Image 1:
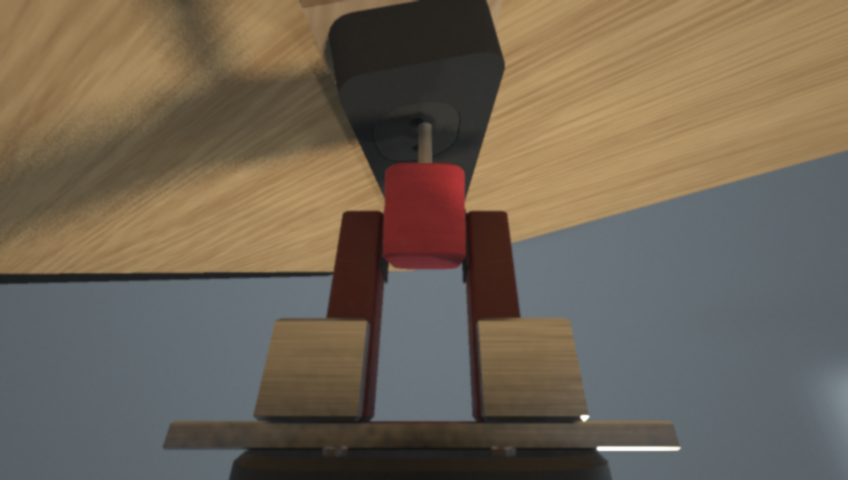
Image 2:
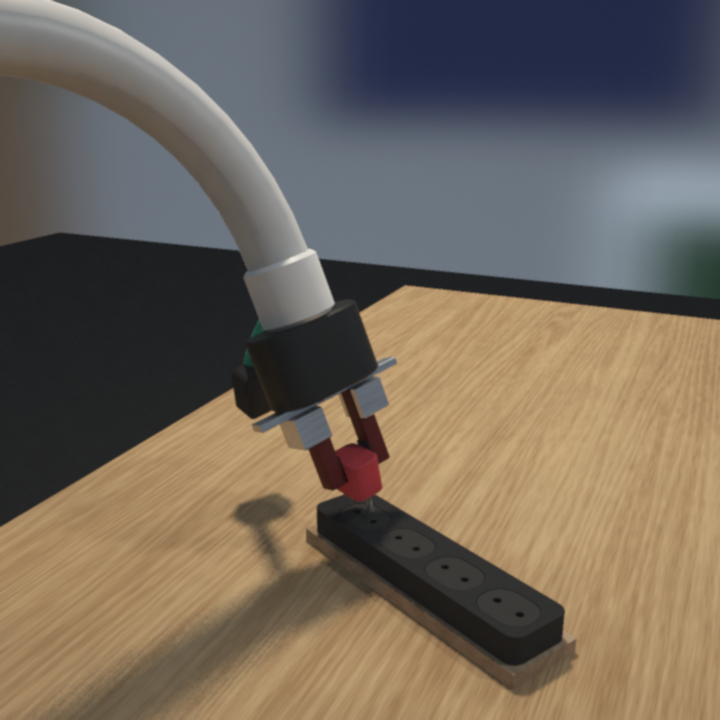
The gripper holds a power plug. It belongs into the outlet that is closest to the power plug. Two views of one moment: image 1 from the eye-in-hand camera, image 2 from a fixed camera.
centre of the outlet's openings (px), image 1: (417, 136)
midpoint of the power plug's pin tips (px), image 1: (425, 139)
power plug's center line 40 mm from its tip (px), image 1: (425, 247)
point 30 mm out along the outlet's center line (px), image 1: (433, 210)
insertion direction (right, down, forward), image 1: [-0.21, -0.96, 0.18]
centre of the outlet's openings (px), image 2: (365, 516)
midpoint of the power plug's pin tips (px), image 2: (362, 506)
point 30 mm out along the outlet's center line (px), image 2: (365, 480)
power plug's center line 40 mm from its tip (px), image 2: (354, 461)
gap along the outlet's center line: 5.0 mm
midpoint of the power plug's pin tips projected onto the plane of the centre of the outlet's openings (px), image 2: (362, 512)
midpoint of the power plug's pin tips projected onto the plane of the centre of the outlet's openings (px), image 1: (423, 126)
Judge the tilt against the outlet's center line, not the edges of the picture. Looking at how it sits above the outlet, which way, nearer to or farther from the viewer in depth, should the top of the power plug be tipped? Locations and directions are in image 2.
Away from the viewer
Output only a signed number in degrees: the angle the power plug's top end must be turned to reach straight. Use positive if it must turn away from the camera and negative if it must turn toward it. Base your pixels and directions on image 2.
7.0
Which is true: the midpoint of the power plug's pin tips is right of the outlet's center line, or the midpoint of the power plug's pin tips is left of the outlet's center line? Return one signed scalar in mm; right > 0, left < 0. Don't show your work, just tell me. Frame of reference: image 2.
-1.8
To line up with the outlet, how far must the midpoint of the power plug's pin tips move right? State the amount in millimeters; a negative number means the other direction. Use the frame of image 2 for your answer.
1.8
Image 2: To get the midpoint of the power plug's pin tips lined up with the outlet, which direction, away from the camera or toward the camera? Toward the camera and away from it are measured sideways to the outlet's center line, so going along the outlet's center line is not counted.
toward
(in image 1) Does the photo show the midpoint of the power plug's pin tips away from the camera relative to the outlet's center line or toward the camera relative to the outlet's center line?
toward
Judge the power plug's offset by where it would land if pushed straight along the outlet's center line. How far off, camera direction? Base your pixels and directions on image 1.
5.8 mm too close to the camera.
